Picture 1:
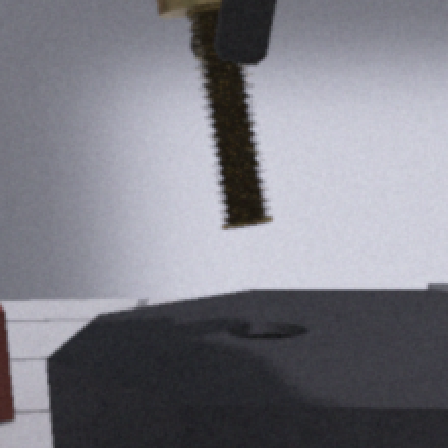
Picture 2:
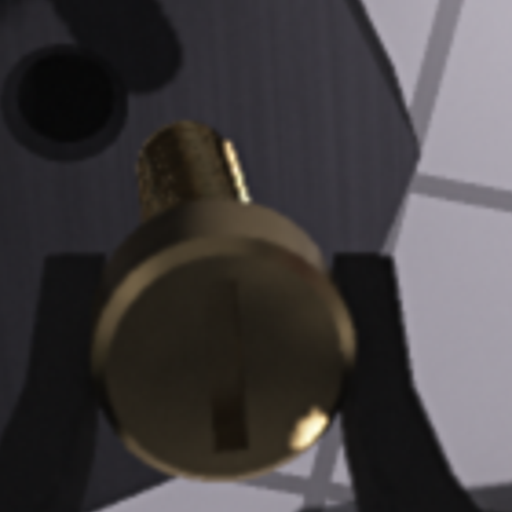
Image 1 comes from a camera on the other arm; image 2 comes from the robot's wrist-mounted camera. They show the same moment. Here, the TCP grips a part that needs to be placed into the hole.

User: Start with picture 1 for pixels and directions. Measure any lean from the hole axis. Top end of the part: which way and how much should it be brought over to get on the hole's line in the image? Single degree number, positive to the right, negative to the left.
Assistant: 8°
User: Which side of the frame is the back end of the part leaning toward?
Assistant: Left
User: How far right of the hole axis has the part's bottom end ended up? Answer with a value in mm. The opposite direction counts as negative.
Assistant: -4
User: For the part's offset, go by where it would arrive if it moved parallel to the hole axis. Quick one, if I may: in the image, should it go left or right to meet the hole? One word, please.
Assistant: right
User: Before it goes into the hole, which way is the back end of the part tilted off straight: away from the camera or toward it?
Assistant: The back end is tilted 3° away from the camera.
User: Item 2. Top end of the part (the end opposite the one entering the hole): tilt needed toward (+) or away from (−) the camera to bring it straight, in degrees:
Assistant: 3°
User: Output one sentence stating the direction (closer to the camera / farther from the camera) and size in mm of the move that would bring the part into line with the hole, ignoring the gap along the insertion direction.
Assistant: Move it 16 mm closer to the camera.
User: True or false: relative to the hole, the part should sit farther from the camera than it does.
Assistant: False
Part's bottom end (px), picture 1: (247, 225)
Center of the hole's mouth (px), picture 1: (267, 330)
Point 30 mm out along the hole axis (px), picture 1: (265, 180)
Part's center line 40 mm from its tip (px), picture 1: (216, 26)
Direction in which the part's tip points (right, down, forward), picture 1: [0.16, 0.94, 0.31]
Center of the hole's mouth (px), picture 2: (64, 104)
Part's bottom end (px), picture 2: (185, 165)
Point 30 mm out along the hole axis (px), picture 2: (37, 208)
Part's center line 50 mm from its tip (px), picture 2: (221, 348)
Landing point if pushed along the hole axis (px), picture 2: (188, 101)
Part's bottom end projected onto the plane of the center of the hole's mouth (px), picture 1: (249, 315)
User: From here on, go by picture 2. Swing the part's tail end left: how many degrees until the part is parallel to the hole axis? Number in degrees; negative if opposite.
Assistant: 4
